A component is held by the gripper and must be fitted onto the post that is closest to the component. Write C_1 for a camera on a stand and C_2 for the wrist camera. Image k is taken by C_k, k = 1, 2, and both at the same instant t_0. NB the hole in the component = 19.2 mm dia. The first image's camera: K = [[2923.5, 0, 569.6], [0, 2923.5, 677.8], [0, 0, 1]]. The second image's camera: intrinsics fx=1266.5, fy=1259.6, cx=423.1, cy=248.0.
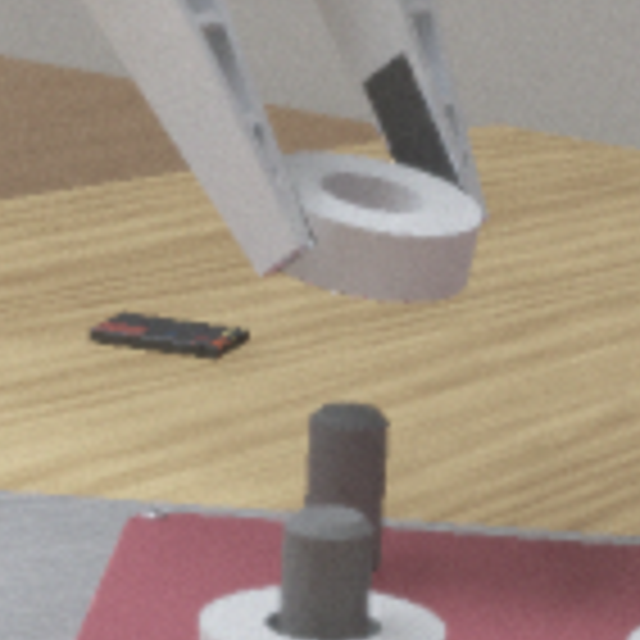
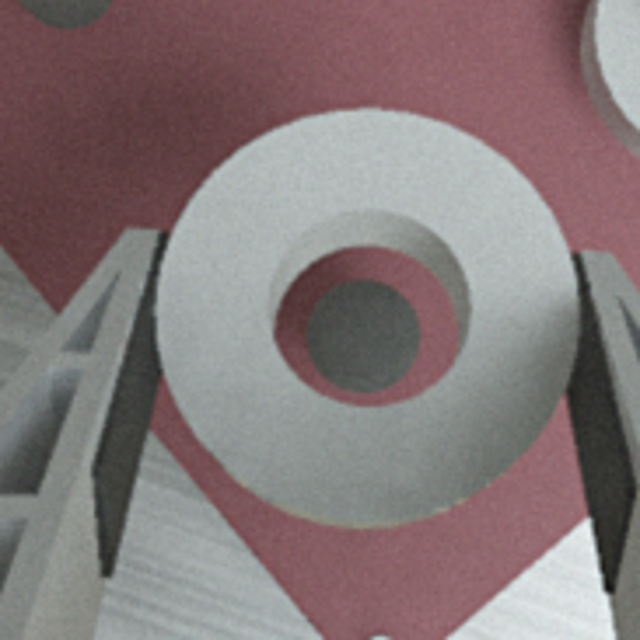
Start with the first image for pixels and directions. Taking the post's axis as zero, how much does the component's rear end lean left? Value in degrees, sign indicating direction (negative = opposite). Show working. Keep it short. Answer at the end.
Leading end at (358, 259)
10 mm back along its center line: (369, 207)
If it were straight, that would be at (362, 204)
The difference has a component of 7.4 px right
At about 5.63 px/mm, that's 7.4 / 5.63 = 1.3 mm
Its rear end leans asin(1.3 / 10) = 7° that way, so its leading end points left
Final answer: -7

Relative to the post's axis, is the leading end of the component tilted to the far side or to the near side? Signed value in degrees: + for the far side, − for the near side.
8
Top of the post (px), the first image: (350, 409)
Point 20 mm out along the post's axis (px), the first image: (356, 301)
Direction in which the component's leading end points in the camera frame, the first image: [-0.22, 0.87, 0.44]
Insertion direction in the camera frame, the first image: [-0.08, 0.94, 0.33]
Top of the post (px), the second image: (363, 335)
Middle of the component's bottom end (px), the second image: (366, 333)
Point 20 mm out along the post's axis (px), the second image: (365, 334)
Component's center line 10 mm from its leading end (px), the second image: (369, 312)
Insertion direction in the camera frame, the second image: [-0.06, 0.08, 1.00]
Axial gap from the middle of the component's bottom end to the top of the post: 27.6 mm
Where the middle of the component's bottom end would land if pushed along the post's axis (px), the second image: (363, 336)
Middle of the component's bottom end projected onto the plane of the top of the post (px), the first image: (350, 409)
